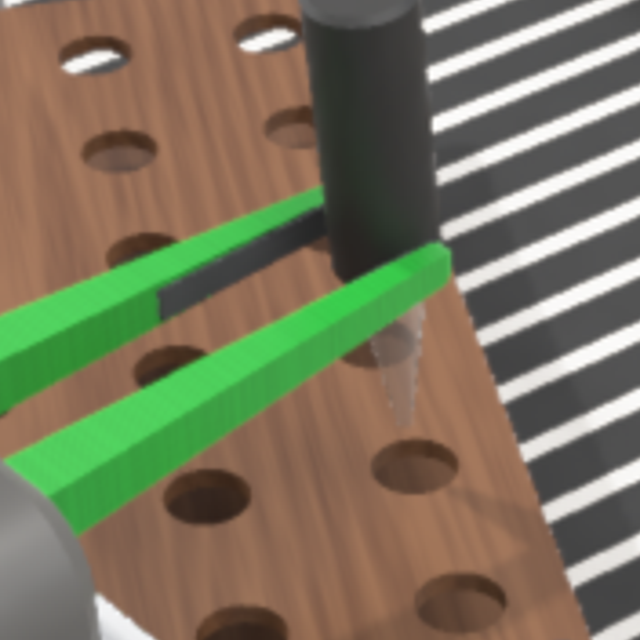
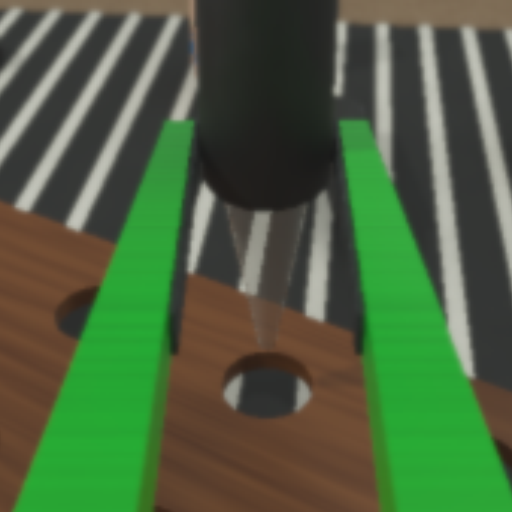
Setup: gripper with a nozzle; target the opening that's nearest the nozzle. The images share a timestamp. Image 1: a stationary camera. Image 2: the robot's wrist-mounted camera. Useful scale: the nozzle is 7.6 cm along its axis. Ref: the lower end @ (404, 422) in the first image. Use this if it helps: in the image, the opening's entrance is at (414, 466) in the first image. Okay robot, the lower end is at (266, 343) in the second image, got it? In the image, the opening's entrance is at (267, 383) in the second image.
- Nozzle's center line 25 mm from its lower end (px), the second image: (266, 207)
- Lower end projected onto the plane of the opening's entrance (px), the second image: (266, 392)
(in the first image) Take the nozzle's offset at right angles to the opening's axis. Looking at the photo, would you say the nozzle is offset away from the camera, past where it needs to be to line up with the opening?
No
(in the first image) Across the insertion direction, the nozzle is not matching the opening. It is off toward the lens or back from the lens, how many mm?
Toward the lens, 1.1 mm.
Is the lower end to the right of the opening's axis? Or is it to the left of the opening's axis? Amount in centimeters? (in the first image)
0.14 cm left
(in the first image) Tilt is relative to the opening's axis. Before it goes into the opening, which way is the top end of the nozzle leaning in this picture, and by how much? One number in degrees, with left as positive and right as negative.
4°
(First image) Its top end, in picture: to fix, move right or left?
right
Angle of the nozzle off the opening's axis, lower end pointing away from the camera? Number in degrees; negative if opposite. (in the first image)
+3
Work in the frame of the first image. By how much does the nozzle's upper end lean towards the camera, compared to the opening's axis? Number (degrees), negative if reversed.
+3
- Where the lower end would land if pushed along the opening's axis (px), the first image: (405, 471)
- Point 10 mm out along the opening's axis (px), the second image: (267, 332)
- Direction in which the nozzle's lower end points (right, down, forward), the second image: [0.00, 0.85, 0.53]
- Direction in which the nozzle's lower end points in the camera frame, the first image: [0.09, 0.67, 0.74]
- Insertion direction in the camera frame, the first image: [0.03, 0.71, 0.70]
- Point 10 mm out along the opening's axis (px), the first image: (413, 414)
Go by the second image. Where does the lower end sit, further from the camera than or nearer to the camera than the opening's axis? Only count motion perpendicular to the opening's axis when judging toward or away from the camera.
Nearer
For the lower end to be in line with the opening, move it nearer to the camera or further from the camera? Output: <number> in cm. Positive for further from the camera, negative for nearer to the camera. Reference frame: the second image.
+0.18
